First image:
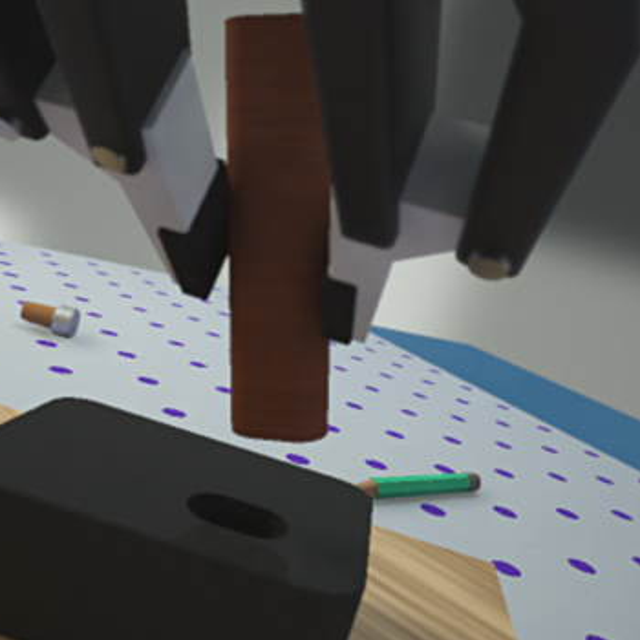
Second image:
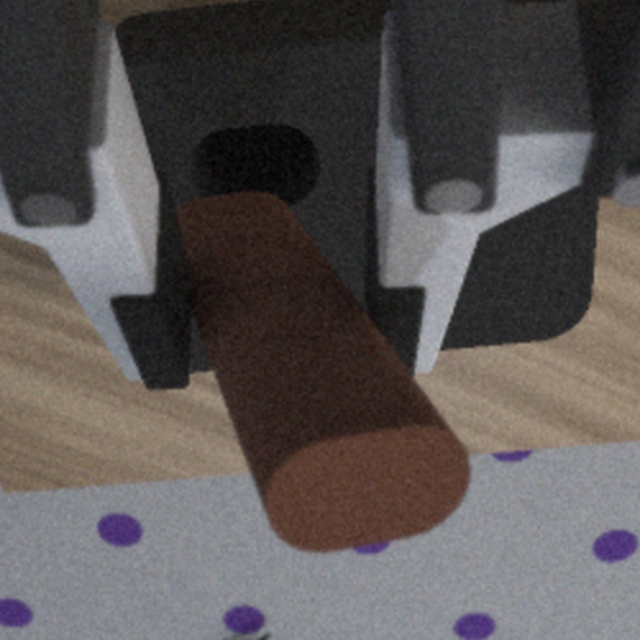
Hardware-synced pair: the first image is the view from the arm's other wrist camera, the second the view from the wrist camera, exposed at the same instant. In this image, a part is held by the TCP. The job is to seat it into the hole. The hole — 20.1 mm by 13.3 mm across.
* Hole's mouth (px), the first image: (238, 515)
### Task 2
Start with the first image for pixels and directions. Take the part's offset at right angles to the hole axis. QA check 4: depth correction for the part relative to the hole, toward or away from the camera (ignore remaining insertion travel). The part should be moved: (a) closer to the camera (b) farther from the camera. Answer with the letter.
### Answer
a
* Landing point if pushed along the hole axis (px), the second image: (238, 183)
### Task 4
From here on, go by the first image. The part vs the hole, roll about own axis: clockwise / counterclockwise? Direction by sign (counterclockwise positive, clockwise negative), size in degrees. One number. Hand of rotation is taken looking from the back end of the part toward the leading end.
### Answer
-4
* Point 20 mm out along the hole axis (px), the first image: (265, 417)
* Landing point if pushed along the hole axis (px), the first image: (254, 515)
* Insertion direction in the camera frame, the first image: [-0.27, 0.94, 0.22]
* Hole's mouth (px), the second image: (254, 169)
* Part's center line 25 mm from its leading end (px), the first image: (280, 296)
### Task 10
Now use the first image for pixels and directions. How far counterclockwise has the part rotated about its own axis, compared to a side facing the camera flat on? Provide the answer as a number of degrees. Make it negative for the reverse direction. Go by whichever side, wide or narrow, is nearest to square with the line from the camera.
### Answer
-14
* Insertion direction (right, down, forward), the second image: [0.00, -0.61, 0.79]
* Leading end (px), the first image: (279, 429)
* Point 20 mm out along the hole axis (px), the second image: (248, 225)
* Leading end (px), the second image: (230, 234)
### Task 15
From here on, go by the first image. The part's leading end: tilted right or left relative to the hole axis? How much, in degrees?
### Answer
15° right
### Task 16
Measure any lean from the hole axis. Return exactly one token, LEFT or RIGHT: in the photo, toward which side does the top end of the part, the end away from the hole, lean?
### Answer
LEFT
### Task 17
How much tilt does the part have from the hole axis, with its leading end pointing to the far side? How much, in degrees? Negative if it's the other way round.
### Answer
4
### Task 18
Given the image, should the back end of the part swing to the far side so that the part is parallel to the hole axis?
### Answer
Yes
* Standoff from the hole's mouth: 17.9 mm
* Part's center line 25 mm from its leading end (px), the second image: (266, 299)
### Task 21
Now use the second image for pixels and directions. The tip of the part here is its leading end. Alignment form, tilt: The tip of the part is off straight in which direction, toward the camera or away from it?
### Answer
The tip is off straight by 9° away from the camera.
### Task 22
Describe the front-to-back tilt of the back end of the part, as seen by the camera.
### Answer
Leaning toward the camera
